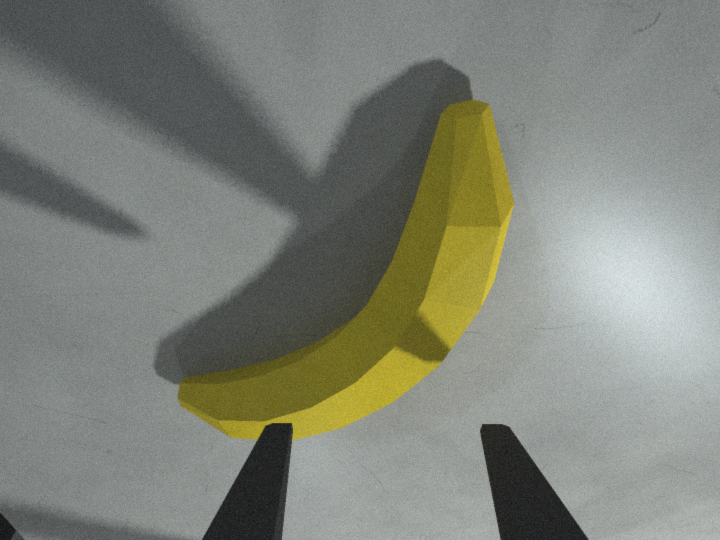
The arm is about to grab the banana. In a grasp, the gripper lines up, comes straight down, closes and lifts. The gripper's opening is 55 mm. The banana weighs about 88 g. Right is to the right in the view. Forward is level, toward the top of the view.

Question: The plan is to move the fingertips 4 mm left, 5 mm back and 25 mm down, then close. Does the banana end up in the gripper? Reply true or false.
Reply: false
